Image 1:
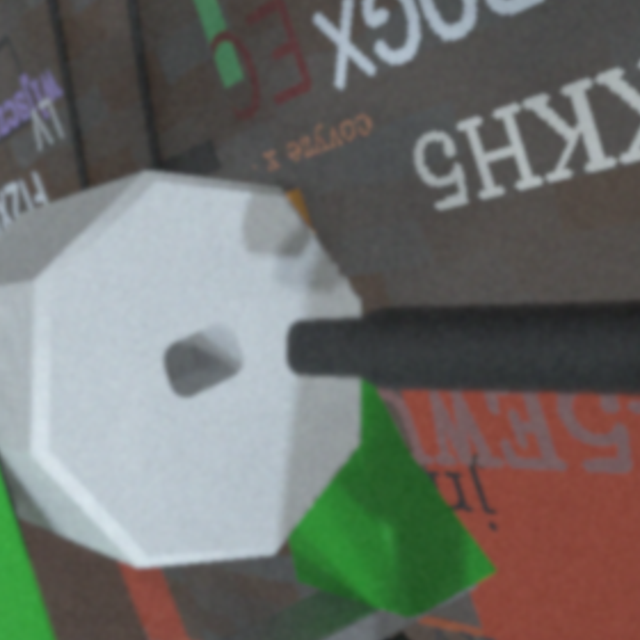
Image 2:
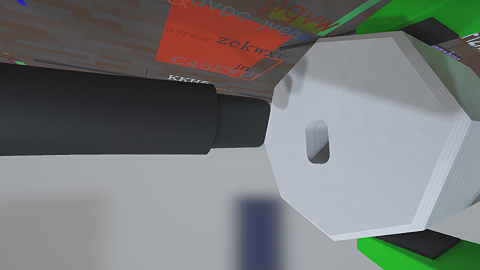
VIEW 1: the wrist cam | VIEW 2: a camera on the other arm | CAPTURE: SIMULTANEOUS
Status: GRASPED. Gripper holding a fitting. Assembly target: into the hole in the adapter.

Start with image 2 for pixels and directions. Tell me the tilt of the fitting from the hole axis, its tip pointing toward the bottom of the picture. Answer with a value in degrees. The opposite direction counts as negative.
0.0

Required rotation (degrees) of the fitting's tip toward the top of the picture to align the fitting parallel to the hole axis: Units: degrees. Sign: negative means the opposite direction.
0.0

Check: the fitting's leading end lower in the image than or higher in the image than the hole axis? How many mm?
4.7 mm higher

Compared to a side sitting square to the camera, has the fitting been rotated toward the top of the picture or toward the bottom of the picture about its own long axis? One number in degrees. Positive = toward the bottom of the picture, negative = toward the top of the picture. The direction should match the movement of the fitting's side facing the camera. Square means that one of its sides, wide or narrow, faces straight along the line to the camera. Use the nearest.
13.3

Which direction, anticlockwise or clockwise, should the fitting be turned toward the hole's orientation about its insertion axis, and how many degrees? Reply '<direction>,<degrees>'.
anticlockwise,22.9

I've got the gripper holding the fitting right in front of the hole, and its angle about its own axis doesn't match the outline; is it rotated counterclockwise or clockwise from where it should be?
It's rotated 22.9° clockwise from where it should be.

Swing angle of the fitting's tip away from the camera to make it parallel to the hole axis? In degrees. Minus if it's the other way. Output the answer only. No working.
0.0

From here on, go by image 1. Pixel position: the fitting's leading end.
(321, 348)

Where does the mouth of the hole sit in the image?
(204, 360)

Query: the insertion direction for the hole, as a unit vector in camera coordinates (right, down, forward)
[-0.48, 0.01, 0.88]

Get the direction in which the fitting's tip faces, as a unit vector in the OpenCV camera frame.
[-0.48, 0.01, 0.88]

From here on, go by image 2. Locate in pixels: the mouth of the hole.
(316, 141)

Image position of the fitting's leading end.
(259, 122)

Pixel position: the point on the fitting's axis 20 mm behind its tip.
(173, 118)

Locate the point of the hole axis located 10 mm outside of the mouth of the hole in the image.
(290, 142)

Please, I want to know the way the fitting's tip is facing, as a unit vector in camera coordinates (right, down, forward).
[0.86, 0.01, 0.51]

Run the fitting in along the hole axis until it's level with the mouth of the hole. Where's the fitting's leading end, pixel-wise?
(316, 125)

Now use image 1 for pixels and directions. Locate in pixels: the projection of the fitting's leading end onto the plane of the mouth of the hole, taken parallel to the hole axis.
(231, 348)
